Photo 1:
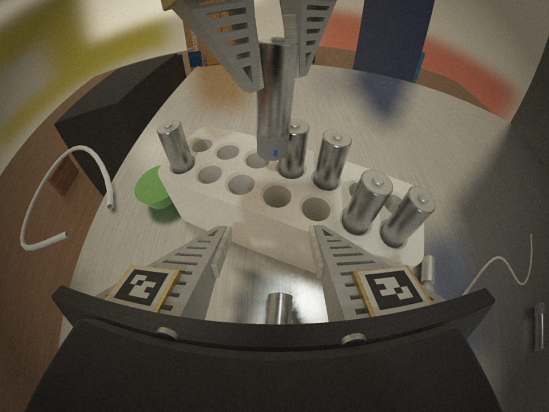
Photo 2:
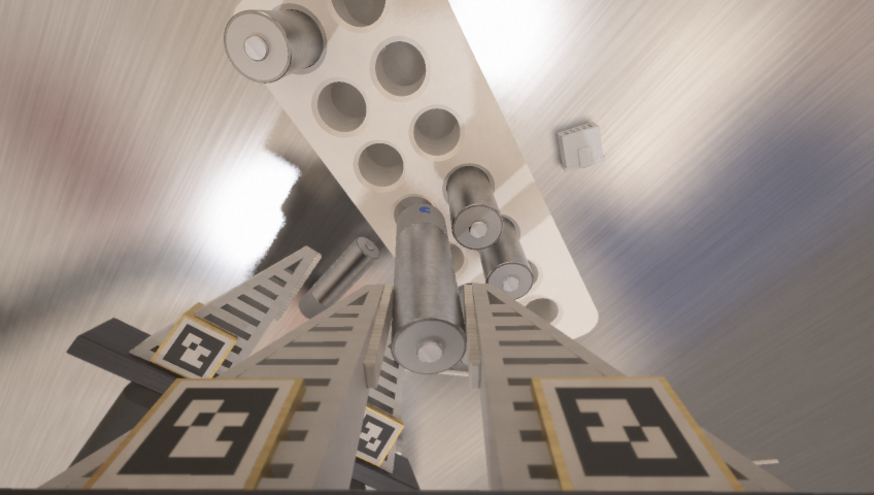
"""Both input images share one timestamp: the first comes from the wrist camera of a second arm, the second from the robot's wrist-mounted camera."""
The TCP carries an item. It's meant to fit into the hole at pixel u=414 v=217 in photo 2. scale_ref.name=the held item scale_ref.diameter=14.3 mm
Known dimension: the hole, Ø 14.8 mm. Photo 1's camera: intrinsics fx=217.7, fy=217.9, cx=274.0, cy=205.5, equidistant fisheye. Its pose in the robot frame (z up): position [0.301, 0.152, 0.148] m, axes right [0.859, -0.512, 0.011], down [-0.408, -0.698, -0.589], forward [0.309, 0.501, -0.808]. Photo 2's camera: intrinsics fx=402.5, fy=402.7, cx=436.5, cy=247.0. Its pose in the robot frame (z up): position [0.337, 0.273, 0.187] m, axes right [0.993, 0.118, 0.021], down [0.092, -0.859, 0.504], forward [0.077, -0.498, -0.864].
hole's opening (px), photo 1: (277, 194)
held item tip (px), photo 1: (272, 151)
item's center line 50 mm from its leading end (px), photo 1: (277, 41)
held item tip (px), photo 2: (421, 225)
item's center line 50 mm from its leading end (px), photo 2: (429, 348)
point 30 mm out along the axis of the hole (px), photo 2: (411, 264)
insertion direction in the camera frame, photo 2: [-0.02, -0.50, 0.86]
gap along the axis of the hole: 21.6 mm
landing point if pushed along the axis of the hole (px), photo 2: (422, 196)
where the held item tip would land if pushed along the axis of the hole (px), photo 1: (272, 182)
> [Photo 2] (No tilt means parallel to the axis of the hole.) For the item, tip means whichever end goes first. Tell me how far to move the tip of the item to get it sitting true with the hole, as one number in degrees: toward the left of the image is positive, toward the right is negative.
-3°
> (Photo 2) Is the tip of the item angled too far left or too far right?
Too far left
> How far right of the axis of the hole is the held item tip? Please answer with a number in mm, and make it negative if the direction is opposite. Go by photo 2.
2.1
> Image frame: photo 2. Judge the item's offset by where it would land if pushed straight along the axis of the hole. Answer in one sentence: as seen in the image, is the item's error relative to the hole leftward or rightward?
Its error is rightward.
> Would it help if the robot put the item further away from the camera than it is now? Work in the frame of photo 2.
Yes
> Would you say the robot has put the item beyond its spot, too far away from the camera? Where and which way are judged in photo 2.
No
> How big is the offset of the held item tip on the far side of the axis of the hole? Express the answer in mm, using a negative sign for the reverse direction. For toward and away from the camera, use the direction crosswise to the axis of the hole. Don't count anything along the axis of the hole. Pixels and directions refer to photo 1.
7.9
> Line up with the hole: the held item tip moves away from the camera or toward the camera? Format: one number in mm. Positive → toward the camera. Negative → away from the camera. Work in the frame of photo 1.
7.9
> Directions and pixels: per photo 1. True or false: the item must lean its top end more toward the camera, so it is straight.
True
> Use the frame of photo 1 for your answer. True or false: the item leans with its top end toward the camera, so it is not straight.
False
